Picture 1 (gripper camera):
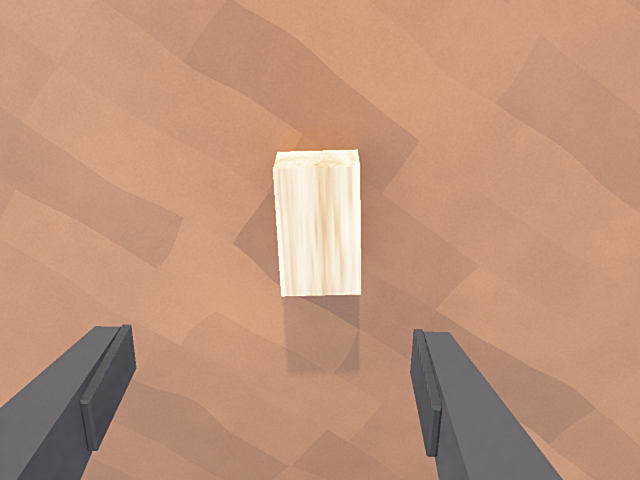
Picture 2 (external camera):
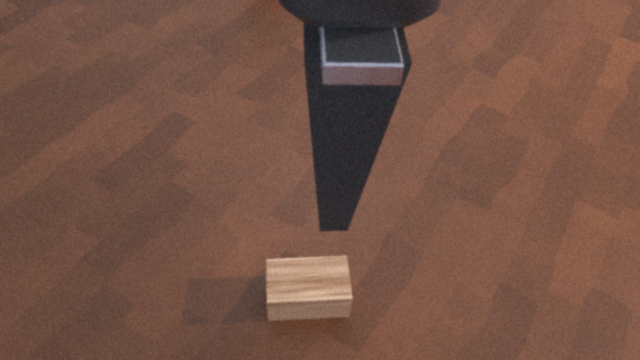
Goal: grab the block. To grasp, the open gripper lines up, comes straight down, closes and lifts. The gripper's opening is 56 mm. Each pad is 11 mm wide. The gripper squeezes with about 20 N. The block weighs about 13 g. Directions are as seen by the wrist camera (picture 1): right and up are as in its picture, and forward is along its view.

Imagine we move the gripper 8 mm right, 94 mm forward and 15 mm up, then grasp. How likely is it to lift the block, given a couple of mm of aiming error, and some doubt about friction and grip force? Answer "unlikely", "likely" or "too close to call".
likely

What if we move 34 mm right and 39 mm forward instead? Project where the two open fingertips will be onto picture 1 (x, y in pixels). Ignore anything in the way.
[306, 321] and [519, 325]

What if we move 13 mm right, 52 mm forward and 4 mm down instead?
[234, 329] and [432, 332]
